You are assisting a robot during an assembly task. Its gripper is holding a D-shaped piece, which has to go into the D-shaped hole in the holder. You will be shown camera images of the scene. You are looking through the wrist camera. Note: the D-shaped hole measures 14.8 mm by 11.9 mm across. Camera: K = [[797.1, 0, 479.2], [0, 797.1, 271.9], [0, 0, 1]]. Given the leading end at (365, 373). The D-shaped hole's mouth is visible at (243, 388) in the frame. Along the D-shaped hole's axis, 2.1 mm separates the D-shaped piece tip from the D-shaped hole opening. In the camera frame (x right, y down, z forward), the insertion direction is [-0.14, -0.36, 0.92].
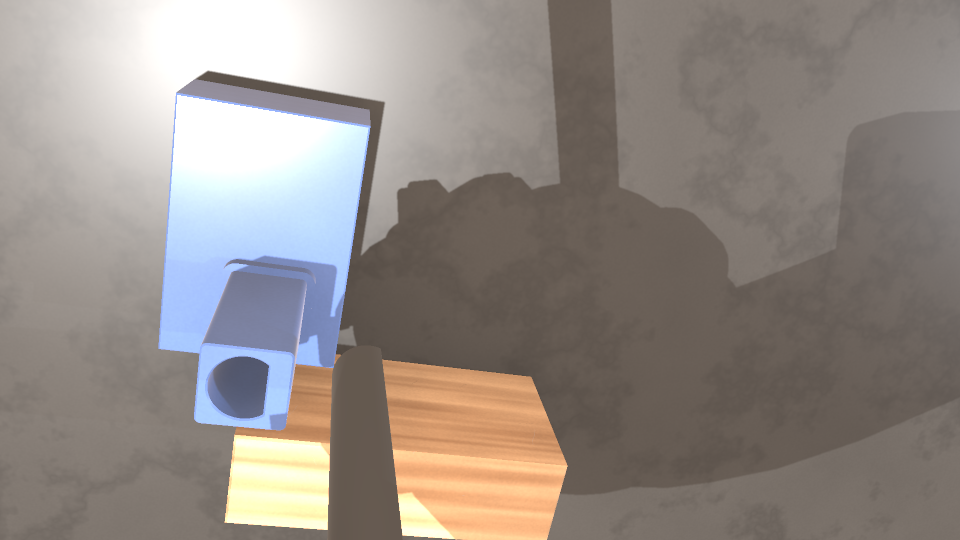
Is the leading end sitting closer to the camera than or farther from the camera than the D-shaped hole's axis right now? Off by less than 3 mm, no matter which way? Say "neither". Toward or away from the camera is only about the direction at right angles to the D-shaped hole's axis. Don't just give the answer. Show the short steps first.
Leading end at (365, 373), D-shaped hole at (243, 388)
Gap along the axis ≈ 2.1 mm
Pushed straight in, it lands at (365, 368)
Its miss has a component of 32.2 px closer to the camera
Scale that way ≈ 4.21 px/mm
Offset = 32.2 / 4.21 = 7.6 mm
Final answer: closer
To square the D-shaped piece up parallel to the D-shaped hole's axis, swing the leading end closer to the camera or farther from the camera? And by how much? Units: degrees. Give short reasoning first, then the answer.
If it were straight, the D-shaped piece would be seen about 28° from end-on
It's seen about 25° from end-on
Its back end leans 28 - 25 = 3° closer to the camera, so its leading end points farther from the camera
Final answer: 3 degrees closer
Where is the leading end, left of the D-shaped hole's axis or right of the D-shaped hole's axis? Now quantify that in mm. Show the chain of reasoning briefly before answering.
Leading end at (365, 373), D-shaped hole at (243, 388)
Gap along the axis ≈ 2.1 mm
Pushed straight in, it lands at (365, 368)
Its miss has a component of 117.6 px right
Scale that way ≈ 4.85 px/mm
Offset = 117.6 / 4.85 = 24.2 mm
Final answer: 24.2 mm right
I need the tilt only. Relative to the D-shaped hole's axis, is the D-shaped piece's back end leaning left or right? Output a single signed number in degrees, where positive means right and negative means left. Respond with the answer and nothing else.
1
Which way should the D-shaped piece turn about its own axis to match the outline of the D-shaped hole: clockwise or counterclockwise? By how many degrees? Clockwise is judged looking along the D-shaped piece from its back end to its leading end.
15 degrees clockwise
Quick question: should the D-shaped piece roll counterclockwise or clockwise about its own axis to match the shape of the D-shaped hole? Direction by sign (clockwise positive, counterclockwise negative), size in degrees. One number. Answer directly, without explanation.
15
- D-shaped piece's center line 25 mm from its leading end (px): (368, 432)
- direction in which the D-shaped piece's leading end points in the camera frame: [-0.16, -0.30, 0.94]
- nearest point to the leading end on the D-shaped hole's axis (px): (242, 394)
